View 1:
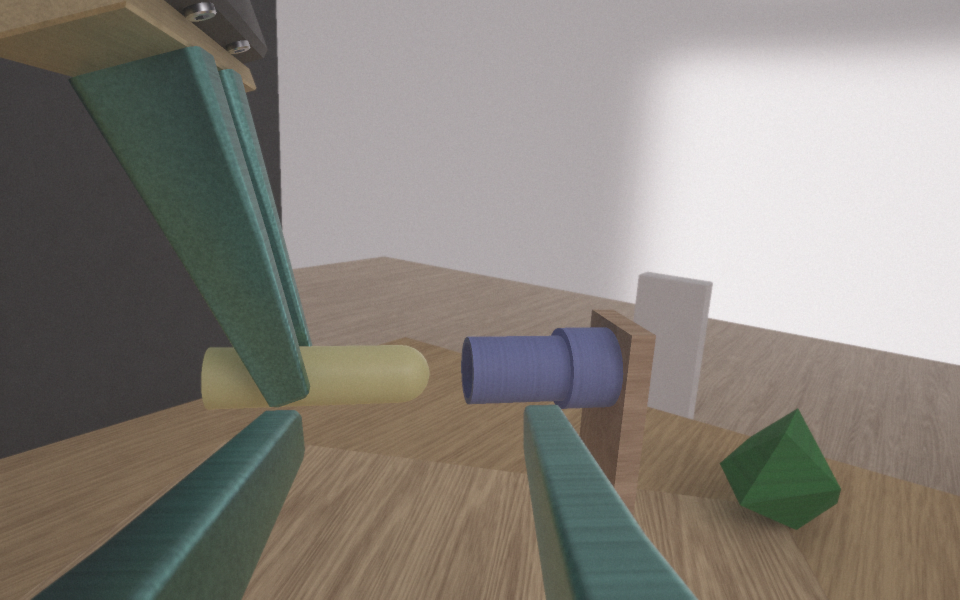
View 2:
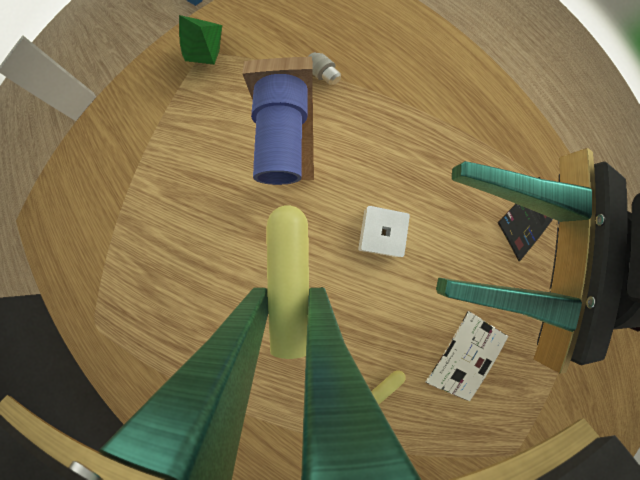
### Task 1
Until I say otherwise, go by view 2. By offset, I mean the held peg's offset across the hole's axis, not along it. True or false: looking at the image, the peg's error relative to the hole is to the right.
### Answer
True

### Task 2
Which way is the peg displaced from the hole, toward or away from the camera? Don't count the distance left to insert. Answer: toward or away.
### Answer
toward

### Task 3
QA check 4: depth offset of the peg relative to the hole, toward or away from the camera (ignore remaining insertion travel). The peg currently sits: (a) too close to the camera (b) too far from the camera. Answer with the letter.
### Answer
a
